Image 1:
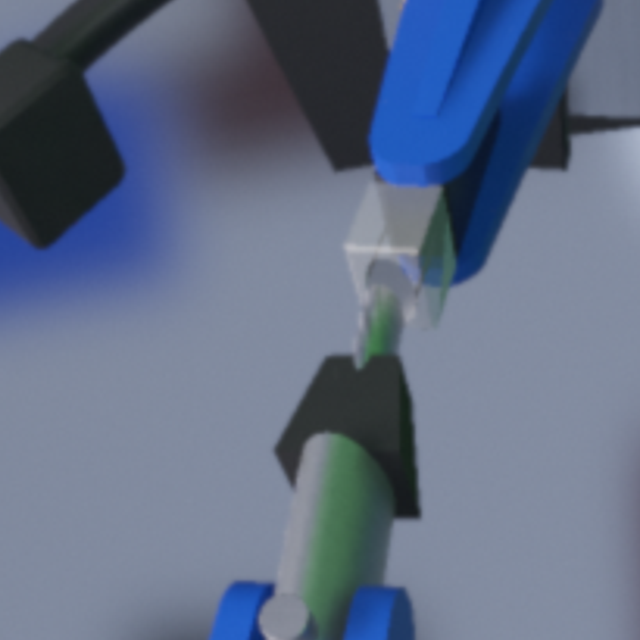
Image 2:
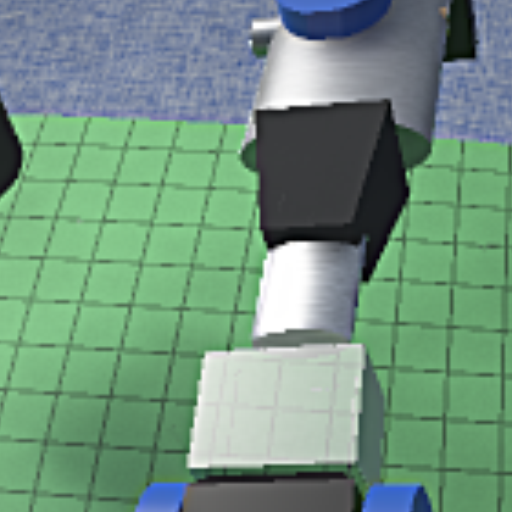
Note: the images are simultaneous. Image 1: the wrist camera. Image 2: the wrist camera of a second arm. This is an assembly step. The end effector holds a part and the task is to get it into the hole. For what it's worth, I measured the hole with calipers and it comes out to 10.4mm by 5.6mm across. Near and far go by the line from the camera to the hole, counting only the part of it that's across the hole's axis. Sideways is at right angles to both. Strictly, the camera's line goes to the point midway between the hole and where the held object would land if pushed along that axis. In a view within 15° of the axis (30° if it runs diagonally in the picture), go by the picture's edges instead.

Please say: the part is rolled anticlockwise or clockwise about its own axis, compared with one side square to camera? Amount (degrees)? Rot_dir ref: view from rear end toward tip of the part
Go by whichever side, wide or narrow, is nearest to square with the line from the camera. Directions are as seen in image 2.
Clockwise, 19 degrees

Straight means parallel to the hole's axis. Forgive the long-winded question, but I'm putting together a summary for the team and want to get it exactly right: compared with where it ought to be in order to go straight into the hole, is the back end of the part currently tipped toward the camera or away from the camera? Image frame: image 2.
Away

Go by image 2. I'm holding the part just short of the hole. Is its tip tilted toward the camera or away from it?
Toward the camera.

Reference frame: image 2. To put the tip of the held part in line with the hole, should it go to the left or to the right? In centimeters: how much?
0.00 cm

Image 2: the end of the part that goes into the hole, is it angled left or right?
left

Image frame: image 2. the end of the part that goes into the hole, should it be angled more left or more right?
right
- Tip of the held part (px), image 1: [384, 309]
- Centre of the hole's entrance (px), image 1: [391, 291]
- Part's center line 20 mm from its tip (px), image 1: [354, 460]
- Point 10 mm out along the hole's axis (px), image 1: [368, 359]
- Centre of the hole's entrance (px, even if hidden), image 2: [297, 372]
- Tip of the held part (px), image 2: [300, 343]
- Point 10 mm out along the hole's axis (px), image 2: [309, 274]
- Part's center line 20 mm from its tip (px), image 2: [329, 175]
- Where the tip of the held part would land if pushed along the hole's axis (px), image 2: [297, 372]
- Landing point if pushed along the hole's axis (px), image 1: [391, 291]
